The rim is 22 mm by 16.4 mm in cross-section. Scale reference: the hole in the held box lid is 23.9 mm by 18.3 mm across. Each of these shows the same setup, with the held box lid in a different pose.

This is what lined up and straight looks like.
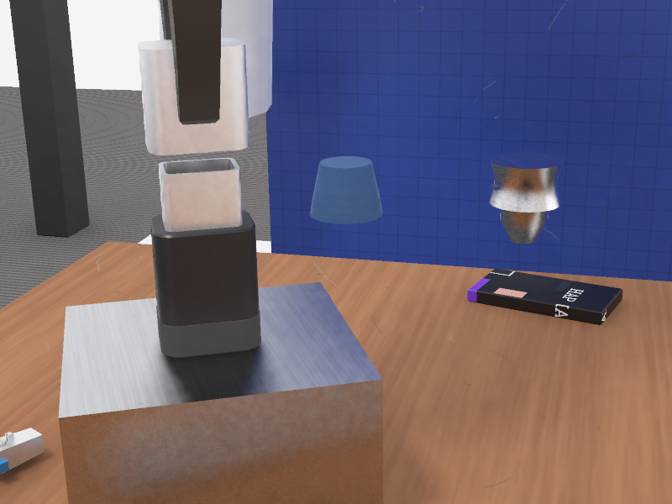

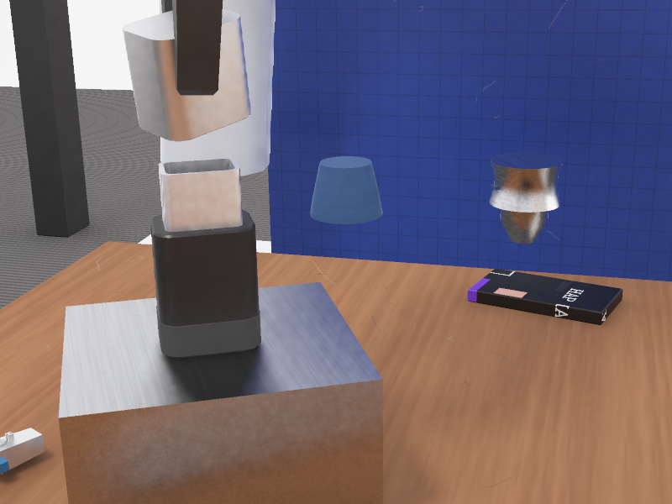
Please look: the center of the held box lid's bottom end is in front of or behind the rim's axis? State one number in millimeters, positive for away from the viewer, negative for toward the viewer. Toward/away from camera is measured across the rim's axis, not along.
3.0
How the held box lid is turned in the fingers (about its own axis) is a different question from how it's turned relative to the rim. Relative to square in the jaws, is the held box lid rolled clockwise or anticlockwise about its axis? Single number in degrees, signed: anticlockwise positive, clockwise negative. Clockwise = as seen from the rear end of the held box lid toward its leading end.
28
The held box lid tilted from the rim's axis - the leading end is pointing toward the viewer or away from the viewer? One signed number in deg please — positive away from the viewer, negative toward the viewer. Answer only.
11

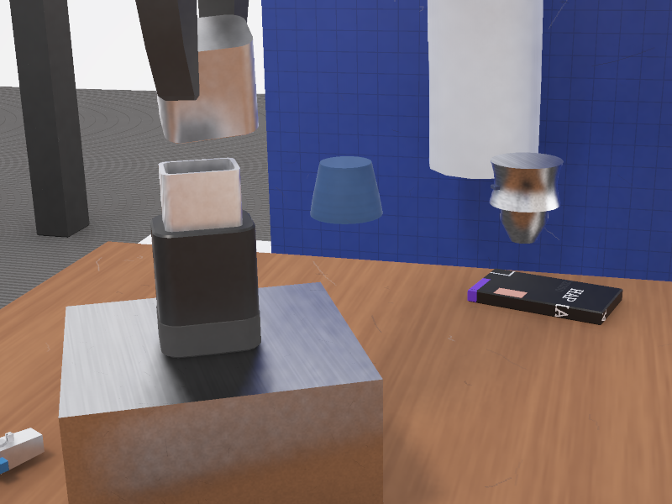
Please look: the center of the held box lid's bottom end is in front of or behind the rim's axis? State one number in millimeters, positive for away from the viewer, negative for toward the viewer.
20.3
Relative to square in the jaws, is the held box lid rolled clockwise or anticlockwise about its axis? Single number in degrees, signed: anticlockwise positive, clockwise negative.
27
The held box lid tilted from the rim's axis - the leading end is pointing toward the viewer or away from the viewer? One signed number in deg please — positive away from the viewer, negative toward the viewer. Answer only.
18

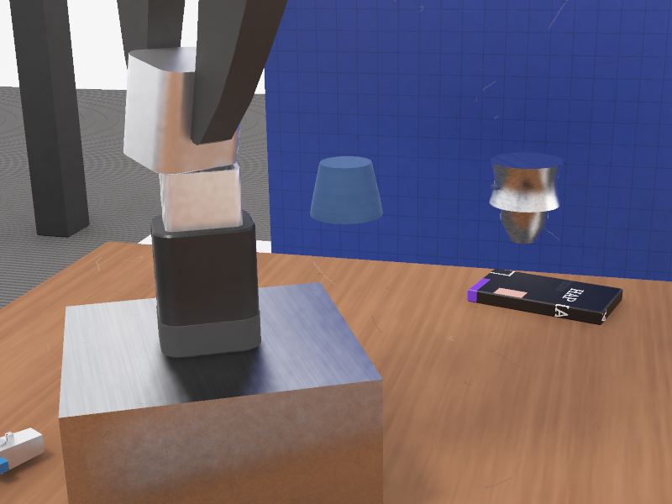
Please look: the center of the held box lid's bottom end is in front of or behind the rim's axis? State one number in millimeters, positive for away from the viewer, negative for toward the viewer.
-0.2
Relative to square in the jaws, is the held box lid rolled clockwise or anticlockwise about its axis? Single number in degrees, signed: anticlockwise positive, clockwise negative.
0
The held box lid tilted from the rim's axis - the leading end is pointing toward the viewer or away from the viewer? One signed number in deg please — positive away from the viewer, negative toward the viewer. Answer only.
7

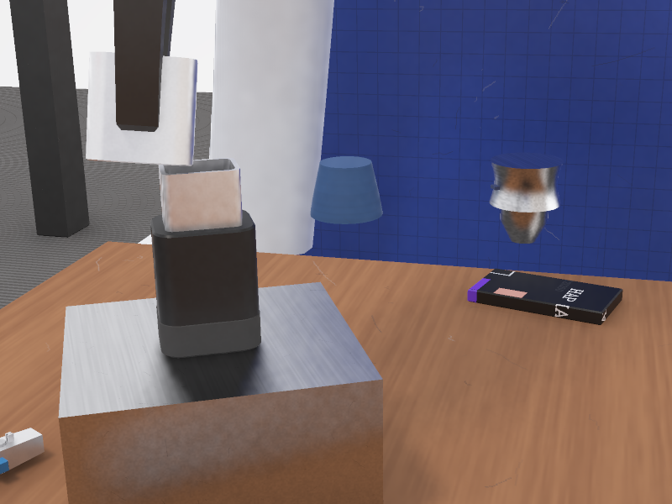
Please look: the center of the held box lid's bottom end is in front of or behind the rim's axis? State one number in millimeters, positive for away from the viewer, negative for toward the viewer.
-7.4
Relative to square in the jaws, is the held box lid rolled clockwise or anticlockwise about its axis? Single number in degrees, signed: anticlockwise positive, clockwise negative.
0
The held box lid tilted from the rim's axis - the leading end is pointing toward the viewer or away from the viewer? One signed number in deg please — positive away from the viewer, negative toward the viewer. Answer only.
-11

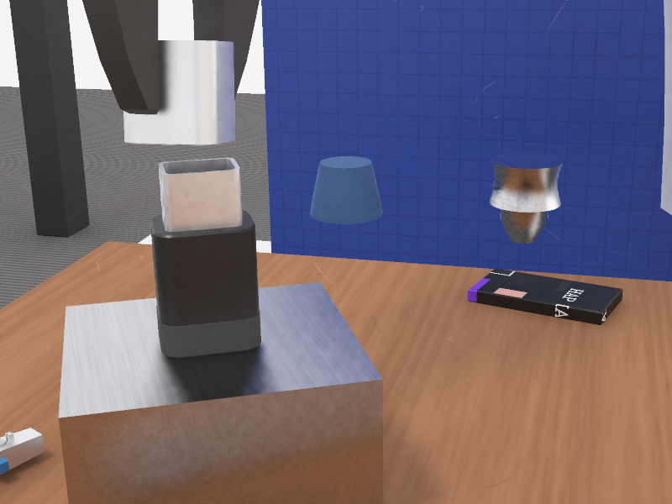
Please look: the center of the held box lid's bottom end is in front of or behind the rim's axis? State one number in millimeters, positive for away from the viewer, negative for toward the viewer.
5.4
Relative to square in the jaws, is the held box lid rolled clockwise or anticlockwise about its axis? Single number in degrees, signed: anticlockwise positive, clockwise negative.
19
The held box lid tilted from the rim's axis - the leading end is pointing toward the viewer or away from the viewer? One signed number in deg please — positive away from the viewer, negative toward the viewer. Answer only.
-7

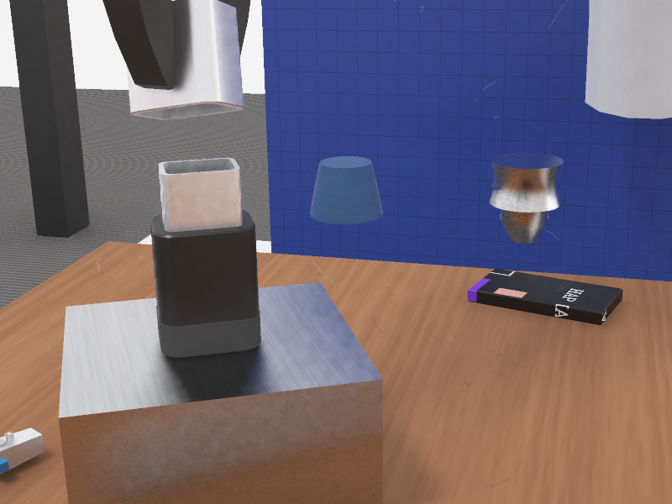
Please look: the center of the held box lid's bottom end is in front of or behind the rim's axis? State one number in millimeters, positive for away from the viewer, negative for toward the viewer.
1.8
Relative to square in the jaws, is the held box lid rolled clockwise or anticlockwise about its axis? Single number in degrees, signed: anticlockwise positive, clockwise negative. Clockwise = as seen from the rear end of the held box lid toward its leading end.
7
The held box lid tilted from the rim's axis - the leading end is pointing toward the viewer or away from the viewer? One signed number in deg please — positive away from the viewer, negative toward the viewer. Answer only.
-18

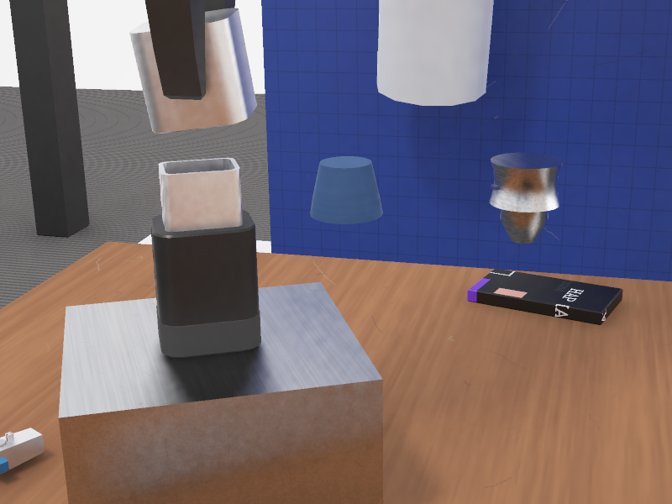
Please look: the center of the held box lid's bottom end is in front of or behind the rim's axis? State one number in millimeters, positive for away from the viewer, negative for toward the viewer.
6.4
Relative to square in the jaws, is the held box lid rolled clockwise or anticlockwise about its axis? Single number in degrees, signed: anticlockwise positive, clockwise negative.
0
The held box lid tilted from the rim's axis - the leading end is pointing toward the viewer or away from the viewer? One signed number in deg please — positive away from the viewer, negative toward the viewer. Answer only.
3
